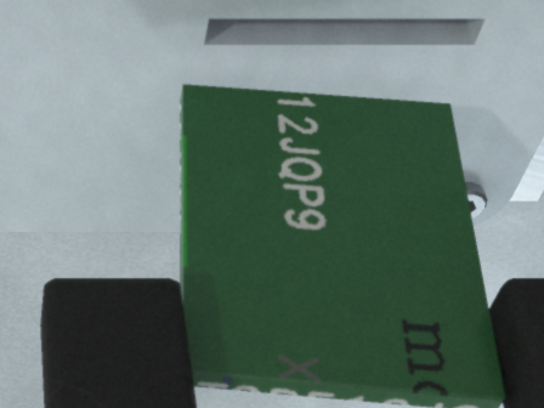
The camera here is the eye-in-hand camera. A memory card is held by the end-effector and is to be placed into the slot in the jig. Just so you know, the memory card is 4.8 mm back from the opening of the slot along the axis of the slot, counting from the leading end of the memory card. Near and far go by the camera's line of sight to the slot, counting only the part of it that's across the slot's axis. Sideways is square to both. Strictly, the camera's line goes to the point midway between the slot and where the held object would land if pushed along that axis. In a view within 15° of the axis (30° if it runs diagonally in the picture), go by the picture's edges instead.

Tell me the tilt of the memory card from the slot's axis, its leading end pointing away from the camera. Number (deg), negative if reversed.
2
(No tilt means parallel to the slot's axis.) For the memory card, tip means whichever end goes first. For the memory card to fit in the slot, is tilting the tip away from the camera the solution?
No
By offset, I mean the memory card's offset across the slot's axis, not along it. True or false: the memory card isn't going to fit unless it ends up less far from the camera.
True
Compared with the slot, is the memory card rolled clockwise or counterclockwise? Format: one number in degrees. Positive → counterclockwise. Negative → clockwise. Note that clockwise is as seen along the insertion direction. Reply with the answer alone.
0
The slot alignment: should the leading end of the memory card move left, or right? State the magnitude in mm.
right, 4.0 mm
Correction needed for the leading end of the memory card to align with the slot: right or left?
right
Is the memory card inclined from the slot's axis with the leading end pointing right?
yes
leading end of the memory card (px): (313, 100)
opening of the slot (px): (343, 31)
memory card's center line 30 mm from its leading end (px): (337, 371)
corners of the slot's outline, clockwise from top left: (209, 18), (485, 18), (474, 44), (203, 44)
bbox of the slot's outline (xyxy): [203, 18, 485, 44]
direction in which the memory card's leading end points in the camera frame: [0.11, -0.79, 0.60]
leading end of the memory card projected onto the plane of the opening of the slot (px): (304, 65)
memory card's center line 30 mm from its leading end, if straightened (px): (379, 373)
